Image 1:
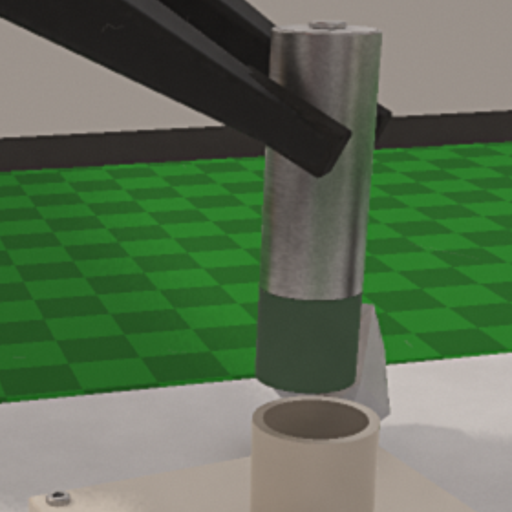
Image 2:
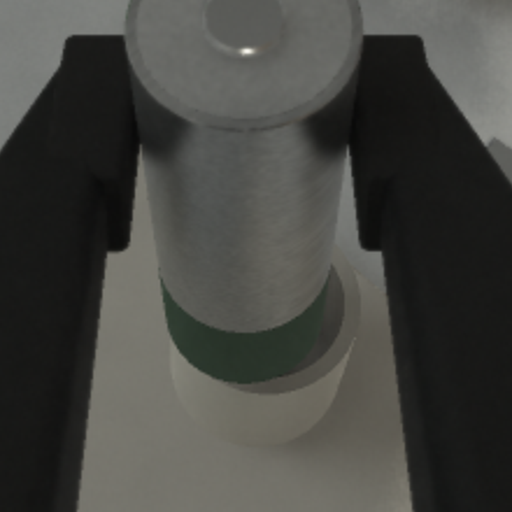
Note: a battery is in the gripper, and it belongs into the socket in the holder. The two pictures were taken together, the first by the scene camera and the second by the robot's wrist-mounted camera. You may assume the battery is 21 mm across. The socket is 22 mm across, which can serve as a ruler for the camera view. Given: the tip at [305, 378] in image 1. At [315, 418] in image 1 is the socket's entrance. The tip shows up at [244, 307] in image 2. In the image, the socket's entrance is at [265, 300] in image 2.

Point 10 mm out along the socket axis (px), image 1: [317, 373]
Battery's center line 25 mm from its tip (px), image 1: [312, 261]
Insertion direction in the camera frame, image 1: [0.01, 0.91, 0.41]
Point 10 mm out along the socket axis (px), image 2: [269, 274]
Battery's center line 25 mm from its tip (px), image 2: [244, 231]
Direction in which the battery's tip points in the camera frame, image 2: [-0.01, 0.48, 0.88]
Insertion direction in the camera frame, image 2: [-0.05, 0.47, 0.88]
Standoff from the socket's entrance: 7.3 mm
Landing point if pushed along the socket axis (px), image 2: [242, 326]
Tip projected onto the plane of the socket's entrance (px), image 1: [303, 410]

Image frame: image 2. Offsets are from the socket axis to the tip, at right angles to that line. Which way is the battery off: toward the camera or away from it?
Toward the camera, 4.1 mm.

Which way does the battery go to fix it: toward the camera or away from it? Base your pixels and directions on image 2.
Away from the camera, 4.1 mm.

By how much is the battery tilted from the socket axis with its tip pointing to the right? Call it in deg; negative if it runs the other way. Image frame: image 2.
+2

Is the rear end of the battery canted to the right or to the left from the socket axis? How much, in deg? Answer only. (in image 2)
2° left

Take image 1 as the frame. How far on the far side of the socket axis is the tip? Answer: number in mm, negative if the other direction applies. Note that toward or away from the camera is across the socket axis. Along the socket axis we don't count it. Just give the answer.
+4.2

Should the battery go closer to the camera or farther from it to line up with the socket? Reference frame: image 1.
Closer
